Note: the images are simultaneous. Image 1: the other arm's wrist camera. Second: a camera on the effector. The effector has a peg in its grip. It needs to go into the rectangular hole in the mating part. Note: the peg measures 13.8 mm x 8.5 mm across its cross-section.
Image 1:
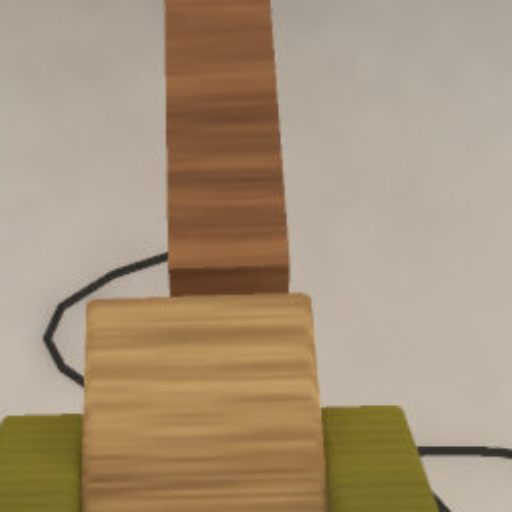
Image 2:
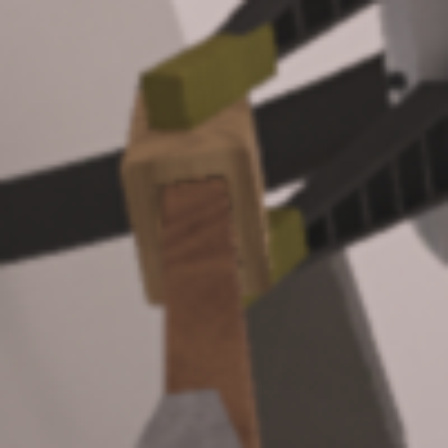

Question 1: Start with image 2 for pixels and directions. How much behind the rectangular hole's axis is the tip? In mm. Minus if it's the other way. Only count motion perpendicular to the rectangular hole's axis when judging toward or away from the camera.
-3.8
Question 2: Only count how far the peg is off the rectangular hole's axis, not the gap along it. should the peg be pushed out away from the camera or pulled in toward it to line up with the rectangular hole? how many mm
pushed out away from the camera, 3.8 mm
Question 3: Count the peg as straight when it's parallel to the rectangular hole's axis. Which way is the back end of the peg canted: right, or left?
It's canted right.
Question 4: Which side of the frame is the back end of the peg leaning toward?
Right
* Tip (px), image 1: (229, 289)
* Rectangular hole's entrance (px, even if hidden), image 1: (199, 347)
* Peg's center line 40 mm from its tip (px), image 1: (218, 43)
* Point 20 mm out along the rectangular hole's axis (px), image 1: (196, 214)
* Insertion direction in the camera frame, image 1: [0.01, 0.80, -0.60]
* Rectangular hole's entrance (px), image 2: (197, 229)
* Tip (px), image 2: (201, 226)
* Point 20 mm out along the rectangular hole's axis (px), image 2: (195, 287)
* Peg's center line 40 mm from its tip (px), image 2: (209, 357)
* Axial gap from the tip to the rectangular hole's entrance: 7.3 mm
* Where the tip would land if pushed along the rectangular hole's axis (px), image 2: (202, 206)
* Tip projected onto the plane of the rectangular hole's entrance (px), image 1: (231, 340)
